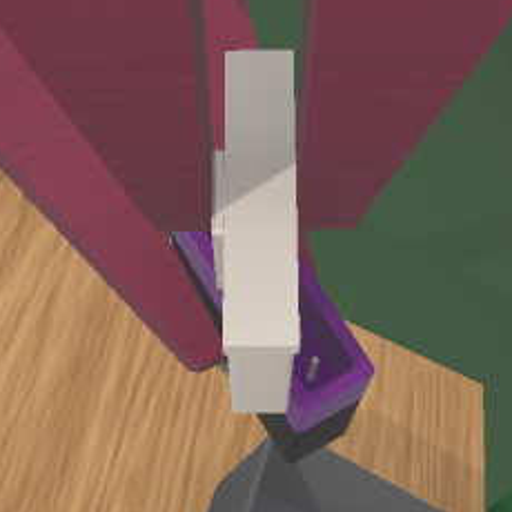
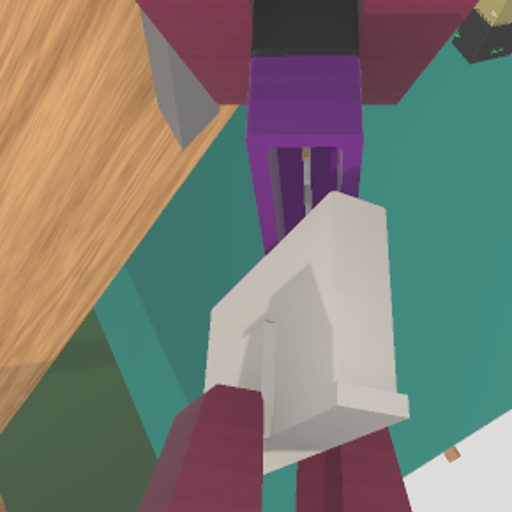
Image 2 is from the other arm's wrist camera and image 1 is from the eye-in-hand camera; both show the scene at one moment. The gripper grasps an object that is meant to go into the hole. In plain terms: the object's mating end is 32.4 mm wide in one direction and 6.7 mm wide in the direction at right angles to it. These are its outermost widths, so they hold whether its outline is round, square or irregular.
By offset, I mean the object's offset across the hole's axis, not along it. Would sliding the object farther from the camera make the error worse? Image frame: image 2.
Yes
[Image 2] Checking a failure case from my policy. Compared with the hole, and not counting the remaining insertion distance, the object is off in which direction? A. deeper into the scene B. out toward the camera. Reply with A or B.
A
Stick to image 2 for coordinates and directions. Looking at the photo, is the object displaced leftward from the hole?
Yes
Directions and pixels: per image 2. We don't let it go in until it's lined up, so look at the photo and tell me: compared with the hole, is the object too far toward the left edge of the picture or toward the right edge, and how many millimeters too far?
Toward the left edge, 2.5 mm
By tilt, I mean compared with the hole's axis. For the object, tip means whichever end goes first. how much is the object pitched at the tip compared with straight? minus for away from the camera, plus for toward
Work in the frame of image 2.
-2°
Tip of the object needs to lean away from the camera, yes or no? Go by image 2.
No
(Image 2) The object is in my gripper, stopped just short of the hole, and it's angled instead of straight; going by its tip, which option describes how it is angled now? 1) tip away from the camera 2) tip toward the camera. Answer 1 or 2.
1
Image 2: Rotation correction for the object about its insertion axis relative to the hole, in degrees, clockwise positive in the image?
-30
